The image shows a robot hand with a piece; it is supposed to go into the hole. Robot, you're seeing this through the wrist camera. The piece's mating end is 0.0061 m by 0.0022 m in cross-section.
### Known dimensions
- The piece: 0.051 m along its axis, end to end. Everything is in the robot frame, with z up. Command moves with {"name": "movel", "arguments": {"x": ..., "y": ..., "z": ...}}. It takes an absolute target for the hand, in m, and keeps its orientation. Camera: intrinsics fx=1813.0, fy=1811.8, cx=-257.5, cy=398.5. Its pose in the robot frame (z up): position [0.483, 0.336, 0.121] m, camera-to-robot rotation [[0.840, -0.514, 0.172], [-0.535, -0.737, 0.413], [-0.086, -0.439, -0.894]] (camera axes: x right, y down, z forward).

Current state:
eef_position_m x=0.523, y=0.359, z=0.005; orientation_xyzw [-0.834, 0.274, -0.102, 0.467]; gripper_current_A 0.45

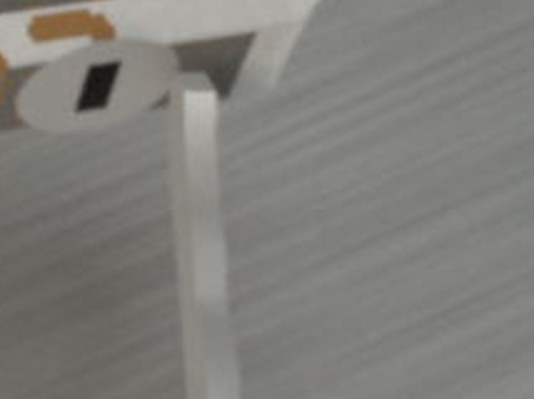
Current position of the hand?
x=0.523, y=0.359, z=0.005
